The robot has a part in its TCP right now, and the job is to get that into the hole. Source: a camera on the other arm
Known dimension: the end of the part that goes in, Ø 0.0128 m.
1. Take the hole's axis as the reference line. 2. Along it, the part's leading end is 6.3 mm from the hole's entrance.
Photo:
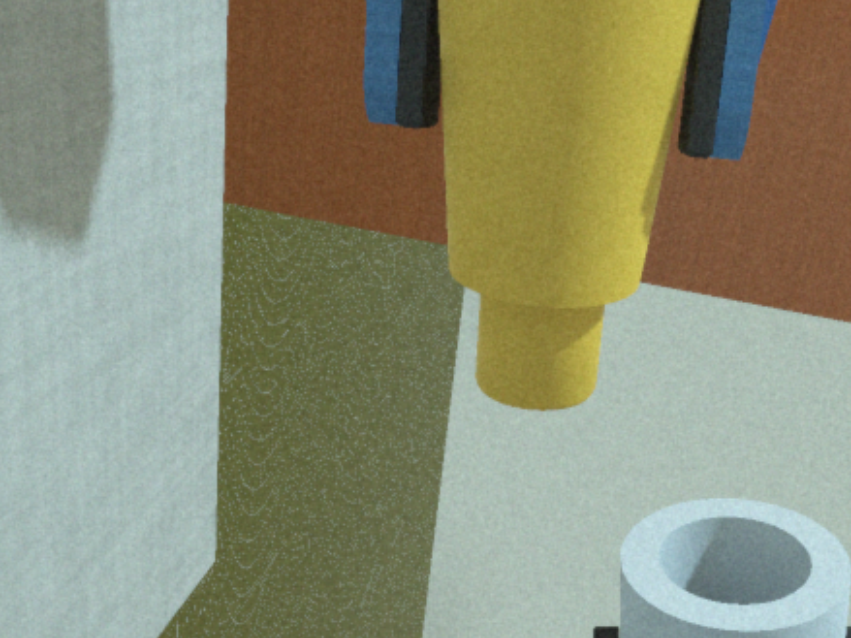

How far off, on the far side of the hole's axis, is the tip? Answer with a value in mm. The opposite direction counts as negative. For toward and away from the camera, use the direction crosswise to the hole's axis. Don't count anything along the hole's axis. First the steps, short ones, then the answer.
Tip at [535, 384], hole at [734, 557]
Gap along the axis ≈ 6.3 mm
Pushed straight in, it lands at [537, 437]
Its miss has a component of 117.4 px to the far side
Scale that way ≈ 5.27 px/mm
Offset = 117.4 / 5.27 = 22.3 mm
Answer: 22.3
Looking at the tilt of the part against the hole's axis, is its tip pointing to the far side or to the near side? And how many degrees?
far side, 1 degree
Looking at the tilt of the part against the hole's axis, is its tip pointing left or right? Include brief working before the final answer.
Tip at [535, 384]
30 mm back along its center line: [560, 100]
If it were straight, that would be at [527, 97]
The difference has a component of 32.7 px right
At about 10.46 px/mm, that's 32.7 / 10.46 = 3.1 mm
Its tail end leans asin(3.1 / 30) = 6° that way, so its tip points left
Answer: left
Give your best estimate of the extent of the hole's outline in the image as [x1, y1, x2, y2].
[658, 517, 811, 604]
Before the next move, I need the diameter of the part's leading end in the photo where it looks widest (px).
115 px
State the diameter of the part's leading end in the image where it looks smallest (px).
49 px
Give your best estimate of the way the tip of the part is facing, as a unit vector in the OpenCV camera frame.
[-0.10, 0.93, 0.36]
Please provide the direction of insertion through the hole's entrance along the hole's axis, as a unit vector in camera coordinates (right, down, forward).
[0.00, 0.94, 0.35]
